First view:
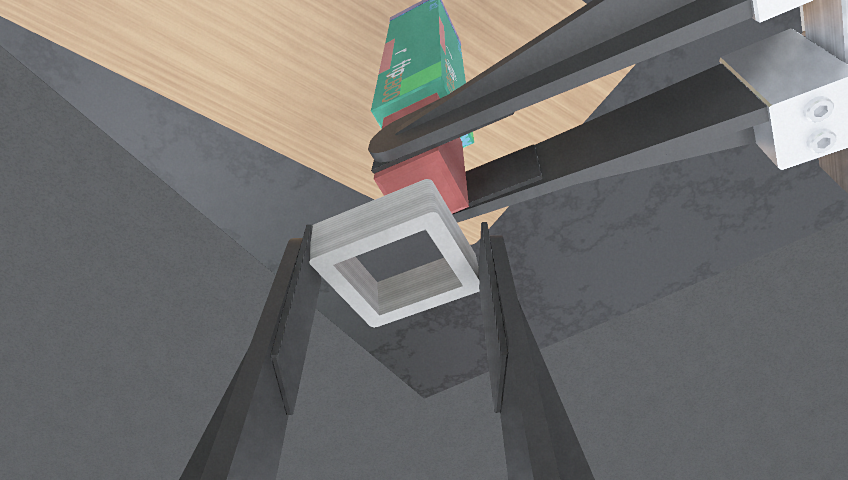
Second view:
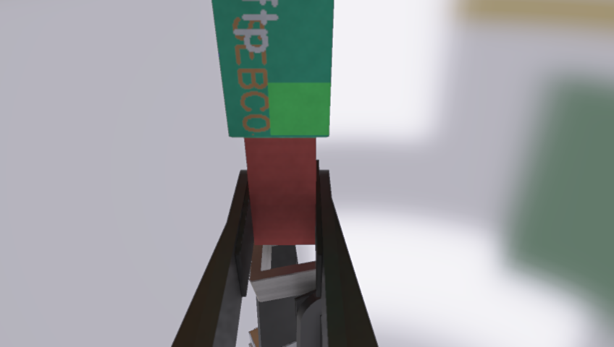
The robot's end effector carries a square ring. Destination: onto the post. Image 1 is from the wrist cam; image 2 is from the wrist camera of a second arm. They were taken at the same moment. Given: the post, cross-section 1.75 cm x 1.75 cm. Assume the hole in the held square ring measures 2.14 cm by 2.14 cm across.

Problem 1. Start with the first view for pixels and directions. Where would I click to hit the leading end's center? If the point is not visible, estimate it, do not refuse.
(397, 242)
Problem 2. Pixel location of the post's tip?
(421, 196)
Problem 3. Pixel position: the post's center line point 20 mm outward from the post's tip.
(420, 245)
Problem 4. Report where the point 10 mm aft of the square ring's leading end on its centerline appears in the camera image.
(400, 275)
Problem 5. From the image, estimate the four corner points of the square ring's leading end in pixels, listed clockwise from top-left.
(308, 225), (430, 176), (477, 256), (370, 295)
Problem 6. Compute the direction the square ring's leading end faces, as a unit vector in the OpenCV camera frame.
[-0.11, -0.73, 0.68]
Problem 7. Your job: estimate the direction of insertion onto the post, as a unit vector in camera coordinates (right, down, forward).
[0.01, -0.59, 0.81]
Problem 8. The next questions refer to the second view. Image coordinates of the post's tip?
(286, 228)
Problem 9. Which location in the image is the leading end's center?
(292, 241)
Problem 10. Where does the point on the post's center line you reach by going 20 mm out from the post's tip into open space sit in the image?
(287, 271)
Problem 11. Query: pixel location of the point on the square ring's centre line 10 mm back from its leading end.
(299, 261)
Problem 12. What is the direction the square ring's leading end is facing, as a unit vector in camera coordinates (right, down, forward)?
[-0.22, -0.81, -0.55]
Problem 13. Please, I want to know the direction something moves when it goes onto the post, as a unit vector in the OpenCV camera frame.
[0.00, -0.82, -0.58]
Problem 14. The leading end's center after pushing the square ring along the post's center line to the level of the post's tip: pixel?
(291, 213)
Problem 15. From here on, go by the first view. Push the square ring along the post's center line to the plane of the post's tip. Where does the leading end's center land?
(399, 211)
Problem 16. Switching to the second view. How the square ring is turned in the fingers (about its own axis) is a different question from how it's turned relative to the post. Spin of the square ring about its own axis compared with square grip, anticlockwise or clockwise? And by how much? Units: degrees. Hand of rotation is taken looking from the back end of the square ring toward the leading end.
anticlockwise, 23°
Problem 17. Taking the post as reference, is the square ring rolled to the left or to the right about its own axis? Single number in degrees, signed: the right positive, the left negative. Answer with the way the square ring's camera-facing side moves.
2
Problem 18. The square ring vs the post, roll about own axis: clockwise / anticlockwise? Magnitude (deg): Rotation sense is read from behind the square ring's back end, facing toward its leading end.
clockwise, 2°
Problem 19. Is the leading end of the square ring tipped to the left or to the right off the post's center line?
left
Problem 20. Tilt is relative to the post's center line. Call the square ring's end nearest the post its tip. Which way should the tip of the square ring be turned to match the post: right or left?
Right
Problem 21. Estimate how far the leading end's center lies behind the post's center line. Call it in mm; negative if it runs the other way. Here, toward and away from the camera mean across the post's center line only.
6.9
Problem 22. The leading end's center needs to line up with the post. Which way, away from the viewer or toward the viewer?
toward
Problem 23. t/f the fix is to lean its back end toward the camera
false
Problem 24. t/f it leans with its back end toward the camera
true
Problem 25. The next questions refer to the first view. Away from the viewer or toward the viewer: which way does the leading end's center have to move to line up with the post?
toward
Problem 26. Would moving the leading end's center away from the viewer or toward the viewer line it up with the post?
toward
